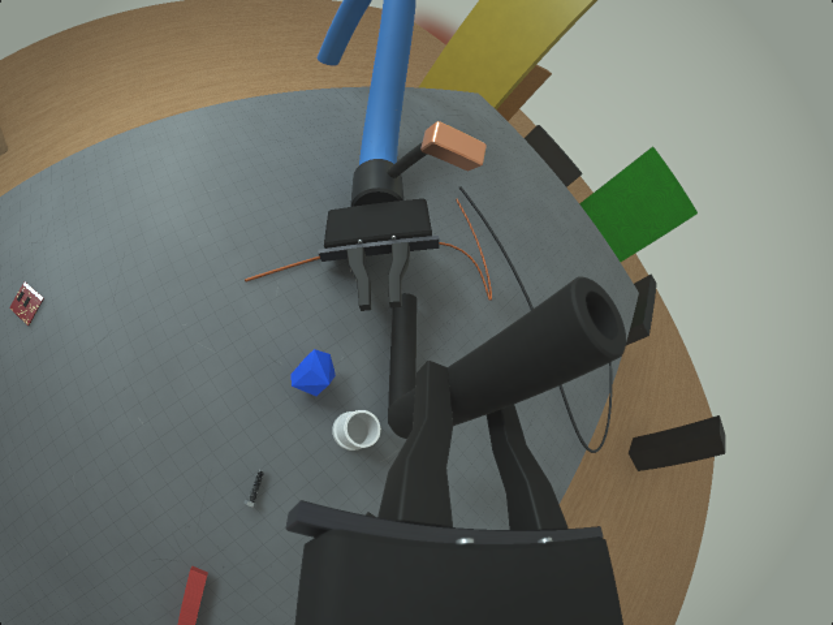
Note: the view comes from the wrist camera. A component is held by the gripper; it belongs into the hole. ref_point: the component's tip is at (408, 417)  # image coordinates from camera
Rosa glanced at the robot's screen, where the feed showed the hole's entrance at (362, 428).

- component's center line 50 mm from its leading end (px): (451, 397)
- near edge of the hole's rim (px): (347, 431)
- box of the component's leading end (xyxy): [387, 397, 427, 439]
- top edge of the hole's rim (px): (359, 412)
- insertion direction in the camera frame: [-0.47, 0.39, 0.79]

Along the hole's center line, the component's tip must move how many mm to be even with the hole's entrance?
Hard to tell at this size: roughly 61 to 89 mm. A closer look would settle it.
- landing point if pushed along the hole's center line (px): (361, 428)
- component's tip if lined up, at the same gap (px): (409, 418)

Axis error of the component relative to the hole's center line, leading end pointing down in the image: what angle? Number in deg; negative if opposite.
5

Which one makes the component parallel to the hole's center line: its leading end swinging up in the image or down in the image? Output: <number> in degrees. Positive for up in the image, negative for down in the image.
5
